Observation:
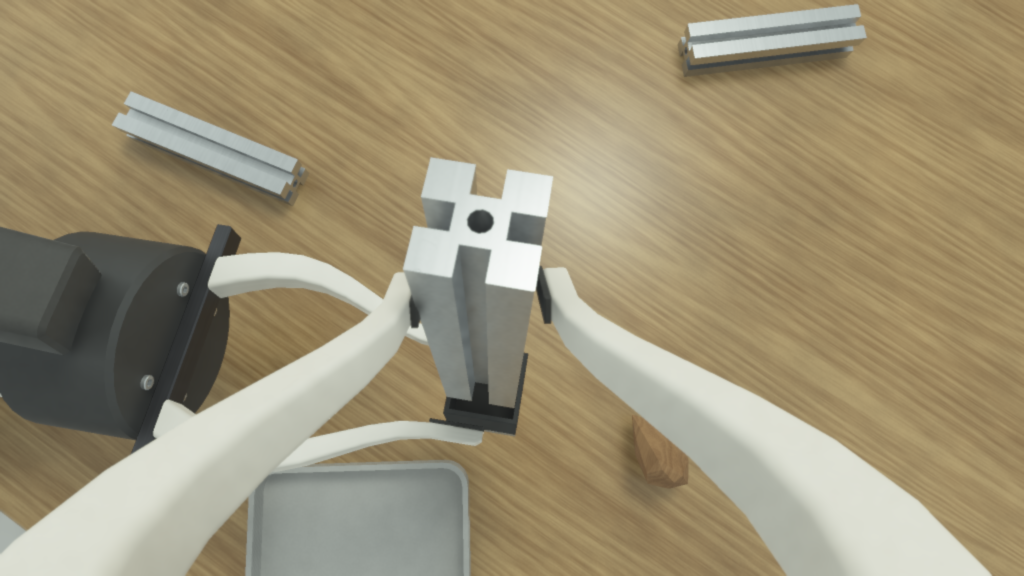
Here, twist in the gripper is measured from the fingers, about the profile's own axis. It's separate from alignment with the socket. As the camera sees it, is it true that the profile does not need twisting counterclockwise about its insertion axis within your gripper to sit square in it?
No
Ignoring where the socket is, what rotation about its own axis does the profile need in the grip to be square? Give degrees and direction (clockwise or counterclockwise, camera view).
12° counterclockwise
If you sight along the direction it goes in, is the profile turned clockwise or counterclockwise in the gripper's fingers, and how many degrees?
Clockwise, 12 degrees
